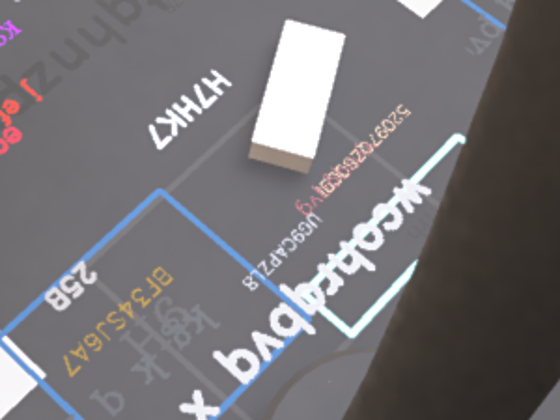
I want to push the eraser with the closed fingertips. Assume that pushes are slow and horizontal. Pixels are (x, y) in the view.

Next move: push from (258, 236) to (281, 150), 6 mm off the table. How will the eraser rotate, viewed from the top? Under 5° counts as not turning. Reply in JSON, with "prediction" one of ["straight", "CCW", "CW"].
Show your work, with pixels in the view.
In the view, it goes mostly up.
The center of mass is at (297, 95).
The push's line passes through the center of mass.
Pushing up, through the center of mass, slides it with almost no turn.
Answer: {"prediction": "straight"}
